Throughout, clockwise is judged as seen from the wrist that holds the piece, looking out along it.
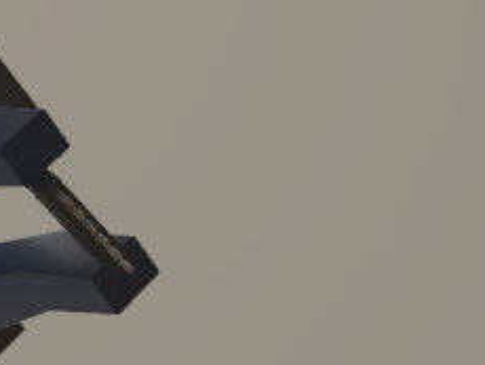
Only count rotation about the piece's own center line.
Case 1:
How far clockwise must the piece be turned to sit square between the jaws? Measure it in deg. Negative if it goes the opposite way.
-7
